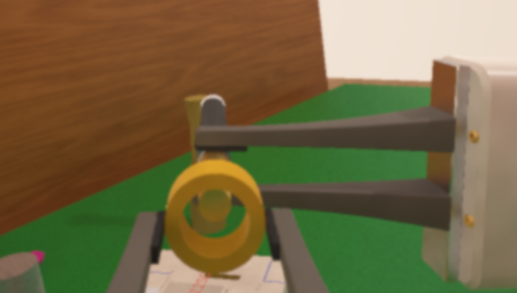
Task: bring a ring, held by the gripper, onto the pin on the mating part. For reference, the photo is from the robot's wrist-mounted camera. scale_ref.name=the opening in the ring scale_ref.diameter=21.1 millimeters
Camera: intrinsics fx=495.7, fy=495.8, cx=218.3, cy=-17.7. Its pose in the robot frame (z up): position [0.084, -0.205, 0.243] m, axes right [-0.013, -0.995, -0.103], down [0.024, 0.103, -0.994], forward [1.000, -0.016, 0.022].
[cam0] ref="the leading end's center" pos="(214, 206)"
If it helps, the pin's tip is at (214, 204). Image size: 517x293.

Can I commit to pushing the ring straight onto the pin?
Yes. It's lined up and straight, so push it straight on.
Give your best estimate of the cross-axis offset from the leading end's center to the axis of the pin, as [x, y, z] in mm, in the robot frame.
[0.0, 0.0, 0.0]
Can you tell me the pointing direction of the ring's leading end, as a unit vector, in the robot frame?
[1.00, 0.00, 0.03]
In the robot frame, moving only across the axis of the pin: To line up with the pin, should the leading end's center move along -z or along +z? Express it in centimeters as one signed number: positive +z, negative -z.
0.0
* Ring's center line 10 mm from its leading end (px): (215, 221)
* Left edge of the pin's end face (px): (198, 205)
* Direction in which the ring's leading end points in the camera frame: [-0.02, -0.01, 1.00]
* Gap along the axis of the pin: 0.1 cm
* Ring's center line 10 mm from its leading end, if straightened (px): (215, 221)
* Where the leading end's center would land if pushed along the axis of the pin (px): (214, 204)
